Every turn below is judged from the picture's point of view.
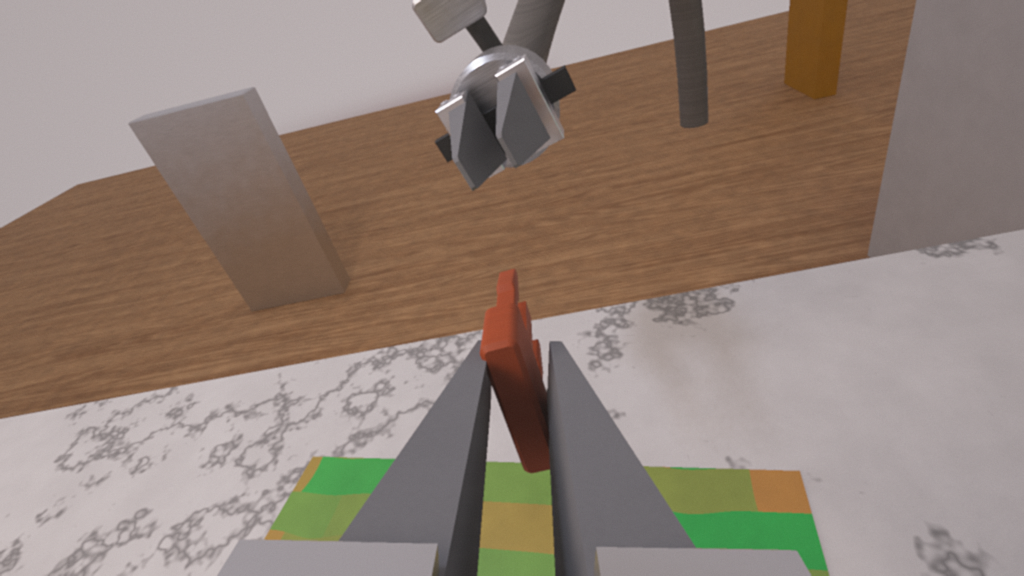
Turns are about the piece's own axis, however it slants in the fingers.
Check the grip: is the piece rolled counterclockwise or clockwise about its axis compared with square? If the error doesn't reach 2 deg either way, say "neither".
counterclockwise

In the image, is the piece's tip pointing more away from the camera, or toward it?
away

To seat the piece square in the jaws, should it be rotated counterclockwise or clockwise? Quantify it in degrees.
17.5 deg clockwise
